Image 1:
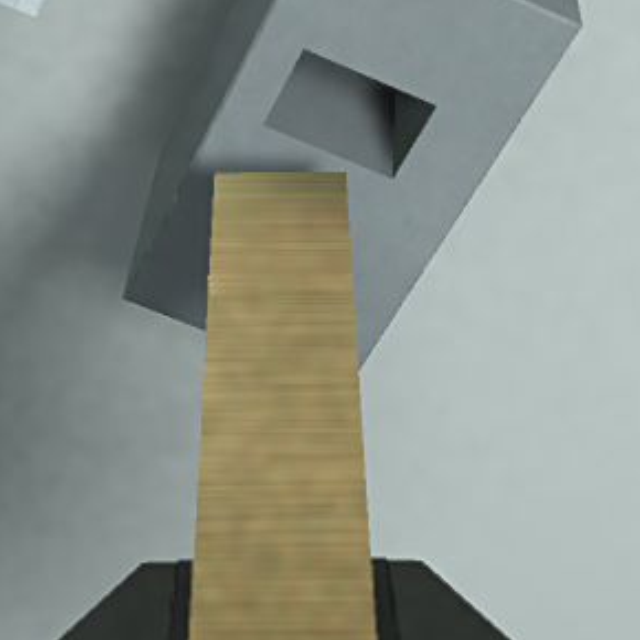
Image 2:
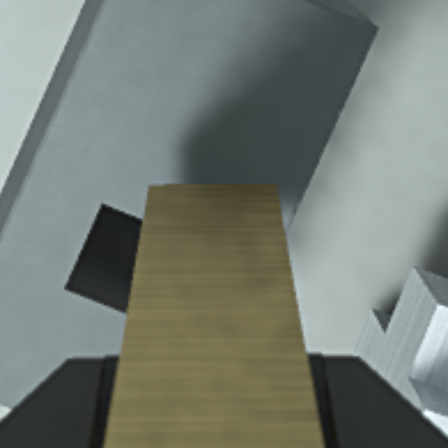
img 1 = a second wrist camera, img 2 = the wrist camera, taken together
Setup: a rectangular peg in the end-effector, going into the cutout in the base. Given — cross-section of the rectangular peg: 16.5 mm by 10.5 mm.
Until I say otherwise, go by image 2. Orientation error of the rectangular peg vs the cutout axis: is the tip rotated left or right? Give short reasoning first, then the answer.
Tip at x=212, y=224
50 mm back along its center line: x=213, y=354
If it were straight, that would be at x=254, y=371
The difference has a component of 37.4 px left
At about 10.19 px/mm, that's 37.4 / 10.19 = 3.7 mm
Its rear end leans asin(3.7 / 50) = 4° that way, so its tip points right
Final answer: Right
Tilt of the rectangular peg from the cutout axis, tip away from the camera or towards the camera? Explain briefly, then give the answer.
Tip at x=212, y=224
50 mm back along its center line: x=213, y=354
If it were straight, that would be at x=254, y=371
The difference has a component of 24.4 px towards the camera
At about 9.8 px/mm, that's 24.4 / 9.8 = 2.5 mm
Its rear end leans asin(2.5 / 50) = 3° that way, so its tip points away from the camera
Final answer: Away
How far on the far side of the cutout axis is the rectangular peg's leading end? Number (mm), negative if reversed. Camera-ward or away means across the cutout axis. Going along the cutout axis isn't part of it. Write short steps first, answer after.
Image 2: tip at x=212, y=224, cutout at x=147, y=272
Image 1: tip at x=280, y=205, cutout at x=349, y=115
Let g be the gap along the axis, d the offset away from image 2's camera, and s the offset to the right in image 2
s ≈ 9.8 mm
In image 2 it looks -4.8 mm out along the axis: 0.32 g + 0.95 d - 0.07 s = -4.8
In image 1 it looks 12.1 mm out along the axis: 0.53 g - 0.82 d + 0.19 s = 12.1
Solving: g = 8.3 mm, d = -7.1 mm
Final answer: -7.1
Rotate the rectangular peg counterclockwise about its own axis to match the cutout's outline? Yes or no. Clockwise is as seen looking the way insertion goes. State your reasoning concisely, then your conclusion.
Across its tip, its midline runs from x=149, y=224 to x=276, y=223
Matched to the cutout, that would run from x=154, y=198 to x=271, y=249
So it's rolled about 24° counterclockwise
Final answer: No
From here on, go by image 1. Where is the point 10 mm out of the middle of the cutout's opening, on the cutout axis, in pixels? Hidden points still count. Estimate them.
x=346, y=158
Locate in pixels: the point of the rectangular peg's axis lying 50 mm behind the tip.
x=282, y=508
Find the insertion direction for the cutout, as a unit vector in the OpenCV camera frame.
[0.07, -0.54, 0.84]
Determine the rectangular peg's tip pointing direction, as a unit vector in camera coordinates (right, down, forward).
[-0.01, -0.57, 0.82]
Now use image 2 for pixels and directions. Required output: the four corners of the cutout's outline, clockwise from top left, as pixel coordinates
x=101, y=202, x=229, y=255, x=191, y=340, x=63, y=289
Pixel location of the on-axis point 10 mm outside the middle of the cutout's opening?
x=150, y=296
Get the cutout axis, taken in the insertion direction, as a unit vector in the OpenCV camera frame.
[-0.09, -0.09, 0.99]
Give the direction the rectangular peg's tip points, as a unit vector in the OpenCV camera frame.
[-0.01, -0.06, 1.00]
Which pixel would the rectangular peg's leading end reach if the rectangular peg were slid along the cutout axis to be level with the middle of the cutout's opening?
x=207, y=206
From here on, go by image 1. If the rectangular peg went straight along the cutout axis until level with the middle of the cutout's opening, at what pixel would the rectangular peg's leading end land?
x=285, y=169
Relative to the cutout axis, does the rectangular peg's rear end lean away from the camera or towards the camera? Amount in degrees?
Away, 2 degrees
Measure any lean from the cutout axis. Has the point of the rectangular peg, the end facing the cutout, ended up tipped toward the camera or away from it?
Toward the camera
